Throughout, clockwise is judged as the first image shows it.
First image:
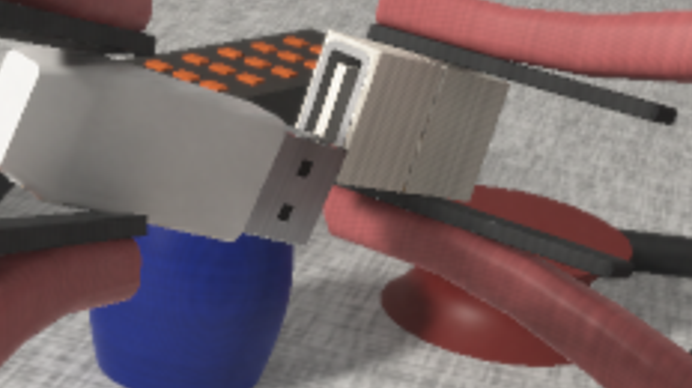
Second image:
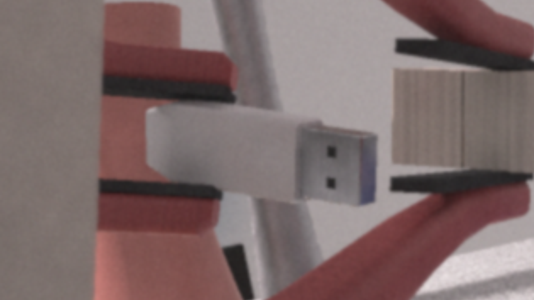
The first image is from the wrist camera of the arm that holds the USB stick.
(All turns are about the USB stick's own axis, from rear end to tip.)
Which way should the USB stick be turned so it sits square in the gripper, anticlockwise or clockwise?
Anticlockwise
